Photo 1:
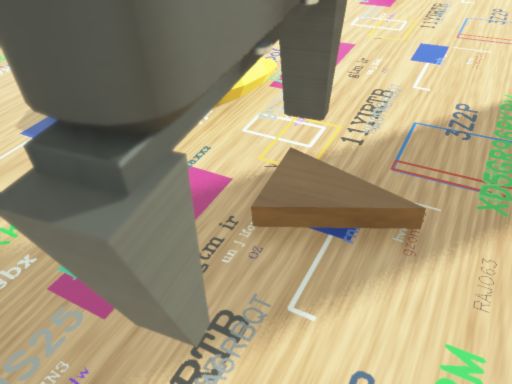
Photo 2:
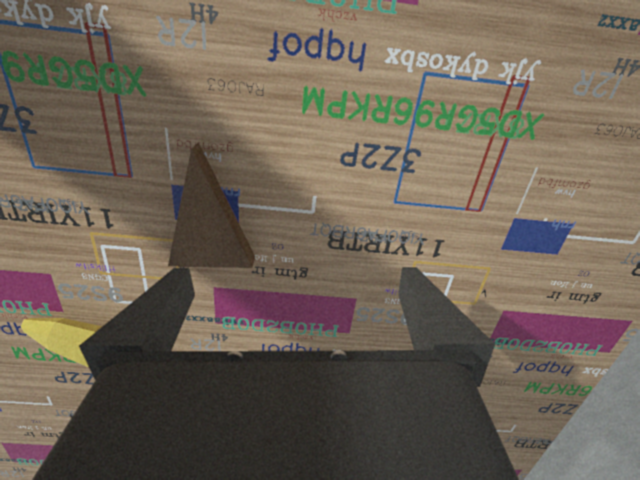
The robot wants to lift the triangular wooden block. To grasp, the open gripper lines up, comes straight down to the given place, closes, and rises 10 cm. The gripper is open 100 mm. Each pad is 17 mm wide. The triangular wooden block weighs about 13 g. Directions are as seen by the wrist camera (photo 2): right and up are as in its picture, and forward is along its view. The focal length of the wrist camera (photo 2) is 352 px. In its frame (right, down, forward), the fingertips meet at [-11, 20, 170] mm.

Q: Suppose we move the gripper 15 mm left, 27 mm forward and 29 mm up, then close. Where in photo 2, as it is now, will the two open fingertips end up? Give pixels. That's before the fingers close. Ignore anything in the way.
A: [182, 223] and [361, 222]

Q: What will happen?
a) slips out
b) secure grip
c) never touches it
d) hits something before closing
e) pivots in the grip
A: d

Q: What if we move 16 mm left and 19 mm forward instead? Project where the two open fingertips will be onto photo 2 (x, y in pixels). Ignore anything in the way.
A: [174, 277] and [361, 276]

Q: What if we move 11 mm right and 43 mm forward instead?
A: [236, 272] and [402, 272]

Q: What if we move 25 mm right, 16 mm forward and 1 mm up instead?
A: [251, 274] and [441, 274]

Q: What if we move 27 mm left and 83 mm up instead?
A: [136, 108] and [344, 108]
